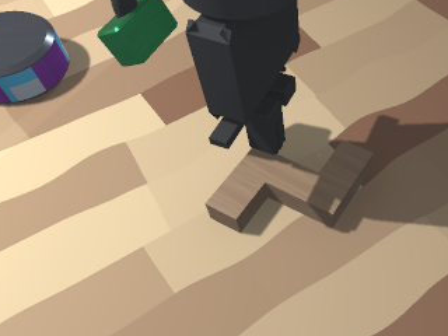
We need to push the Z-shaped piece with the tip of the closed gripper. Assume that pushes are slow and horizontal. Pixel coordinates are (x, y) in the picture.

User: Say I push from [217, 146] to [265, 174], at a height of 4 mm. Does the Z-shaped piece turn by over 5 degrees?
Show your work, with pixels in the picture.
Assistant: In the picture, it goes mostly right.
The center of mass is at [292, 185]. Projected to the push's height, it's at [293, 189].
The push's line passes through the center of mass.
Pushing right, through the center of mass, slides it with almost no turn.
Answer: No
